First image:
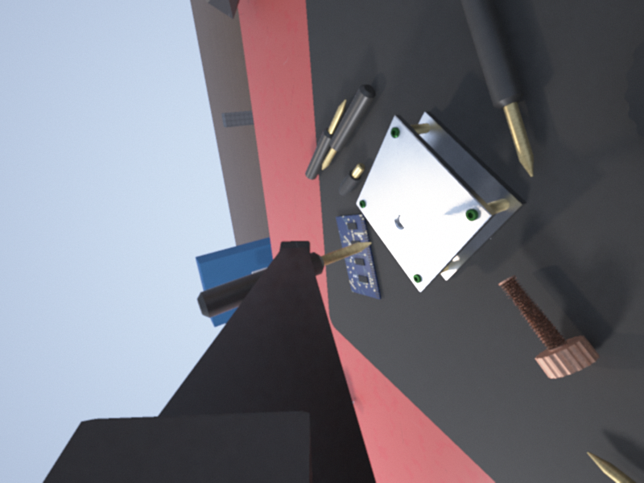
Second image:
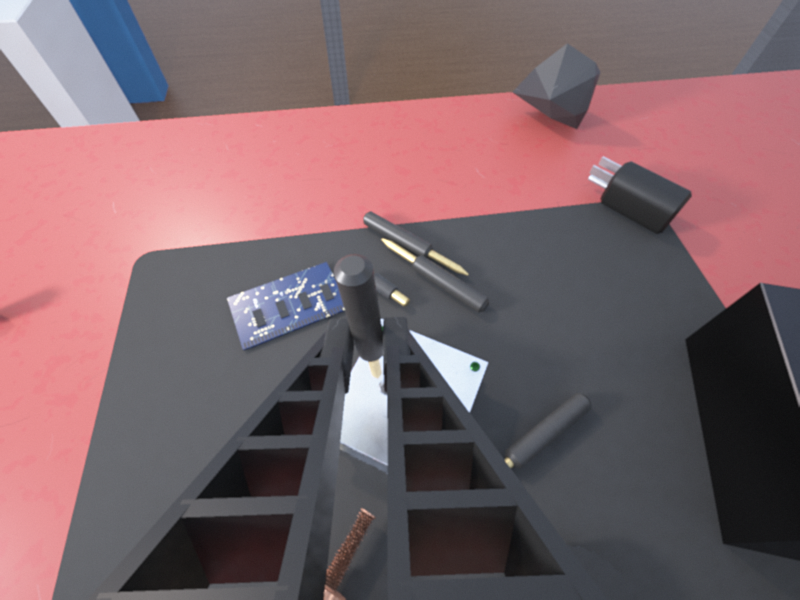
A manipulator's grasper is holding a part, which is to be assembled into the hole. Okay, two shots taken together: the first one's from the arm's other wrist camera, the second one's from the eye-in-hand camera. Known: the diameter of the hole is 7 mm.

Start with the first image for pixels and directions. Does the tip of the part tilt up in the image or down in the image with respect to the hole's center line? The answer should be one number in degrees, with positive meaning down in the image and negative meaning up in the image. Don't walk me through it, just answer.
-2

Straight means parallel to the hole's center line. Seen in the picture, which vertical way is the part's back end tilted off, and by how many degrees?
Down, 2°
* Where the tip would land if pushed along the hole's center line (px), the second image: (379, 395)
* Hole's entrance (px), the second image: (387, 386)

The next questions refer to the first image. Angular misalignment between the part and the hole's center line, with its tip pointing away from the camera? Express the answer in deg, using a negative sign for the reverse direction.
-1
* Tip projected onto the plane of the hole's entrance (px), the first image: (404, 231)
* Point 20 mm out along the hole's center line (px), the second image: (386, 370)
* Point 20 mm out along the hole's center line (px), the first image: (368, 231)
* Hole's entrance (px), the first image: (399, 222)
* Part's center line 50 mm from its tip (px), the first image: (276, 278)

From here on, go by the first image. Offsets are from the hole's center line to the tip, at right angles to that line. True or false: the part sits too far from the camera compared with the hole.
False

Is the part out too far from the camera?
No
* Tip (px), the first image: (370, 242)
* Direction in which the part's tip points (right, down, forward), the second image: [0.04, 0.52, 0.85]
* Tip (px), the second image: (377, 378)
